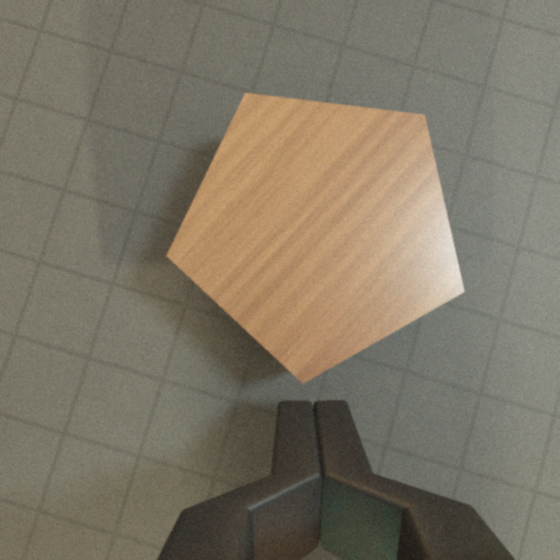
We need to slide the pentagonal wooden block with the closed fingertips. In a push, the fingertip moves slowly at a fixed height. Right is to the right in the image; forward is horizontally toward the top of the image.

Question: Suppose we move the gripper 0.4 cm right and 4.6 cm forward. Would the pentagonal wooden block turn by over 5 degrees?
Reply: No.
